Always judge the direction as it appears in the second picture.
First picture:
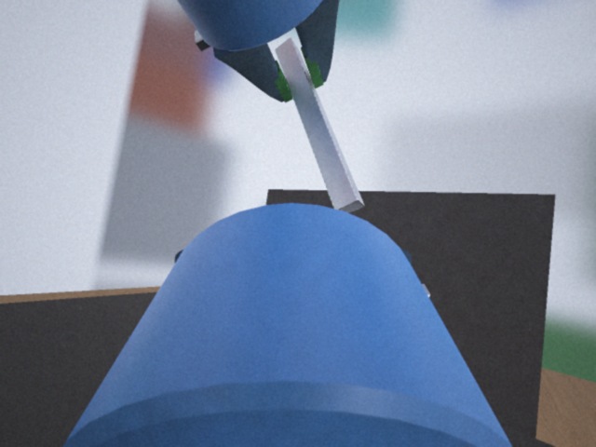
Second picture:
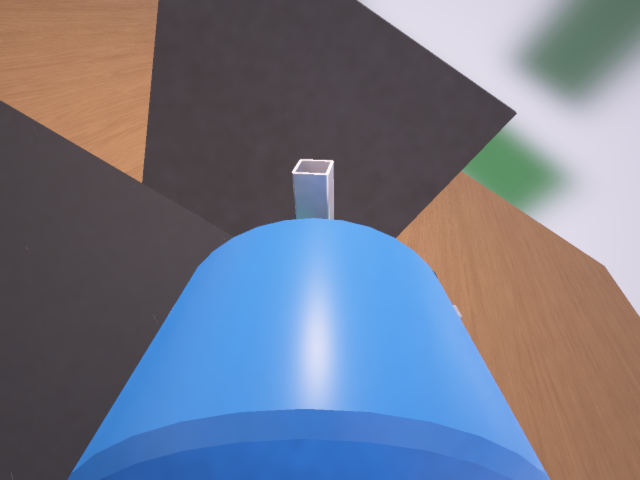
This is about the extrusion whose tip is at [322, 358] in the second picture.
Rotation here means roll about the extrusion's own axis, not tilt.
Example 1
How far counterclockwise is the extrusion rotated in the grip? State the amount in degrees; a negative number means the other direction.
-11
